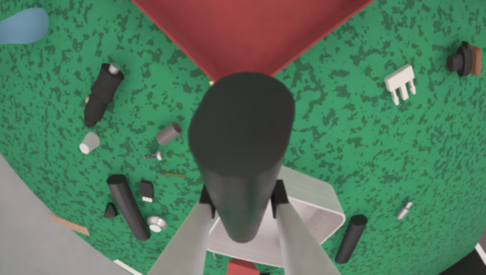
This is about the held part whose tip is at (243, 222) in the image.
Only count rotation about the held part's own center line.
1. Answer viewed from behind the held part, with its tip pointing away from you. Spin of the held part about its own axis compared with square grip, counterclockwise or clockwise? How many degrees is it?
Clockwise, 17 degrees
